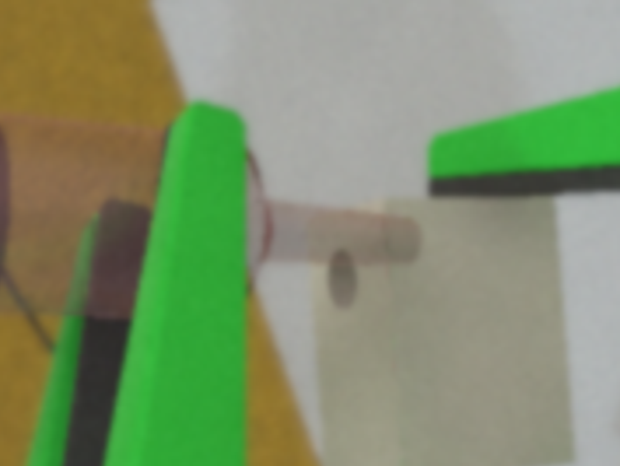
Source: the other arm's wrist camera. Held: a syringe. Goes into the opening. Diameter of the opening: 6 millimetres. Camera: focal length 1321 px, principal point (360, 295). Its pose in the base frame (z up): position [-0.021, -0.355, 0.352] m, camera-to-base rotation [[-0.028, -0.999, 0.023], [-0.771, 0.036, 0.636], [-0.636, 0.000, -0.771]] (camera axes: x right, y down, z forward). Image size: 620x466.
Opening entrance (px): (341, 280)
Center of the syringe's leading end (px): (409, 241)
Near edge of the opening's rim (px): (356, 279)
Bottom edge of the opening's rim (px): (343, 310)
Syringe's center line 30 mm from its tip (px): (80, 219)
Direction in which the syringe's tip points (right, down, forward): [0.88, 0.04, 0.48]
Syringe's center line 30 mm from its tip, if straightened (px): (82, 250)
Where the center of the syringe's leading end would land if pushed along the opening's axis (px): (412, 241)
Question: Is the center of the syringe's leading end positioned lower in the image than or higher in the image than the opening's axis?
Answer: Higher
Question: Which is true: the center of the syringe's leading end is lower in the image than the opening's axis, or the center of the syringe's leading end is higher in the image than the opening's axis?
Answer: Higher
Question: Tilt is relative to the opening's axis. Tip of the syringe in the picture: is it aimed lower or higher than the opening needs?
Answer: lower
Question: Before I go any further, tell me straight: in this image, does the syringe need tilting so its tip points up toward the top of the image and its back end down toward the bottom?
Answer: Yes
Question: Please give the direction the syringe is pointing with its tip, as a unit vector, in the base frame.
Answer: [-0.05, -0.37, -0.93]
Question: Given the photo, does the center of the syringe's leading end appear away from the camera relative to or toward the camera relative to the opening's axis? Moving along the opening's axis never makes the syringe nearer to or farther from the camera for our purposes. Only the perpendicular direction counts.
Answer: Toward
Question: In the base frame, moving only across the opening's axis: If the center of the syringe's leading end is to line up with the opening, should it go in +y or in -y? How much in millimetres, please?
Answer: +y, 12.6 mm
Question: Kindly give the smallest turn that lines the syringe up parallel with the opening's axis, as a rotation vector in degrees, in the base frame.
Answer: [1, -4, 2]
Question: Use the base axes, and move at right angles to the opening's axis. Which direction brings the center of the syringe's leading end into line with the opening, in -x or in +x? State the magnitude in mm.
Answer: -x, 2.9 mm
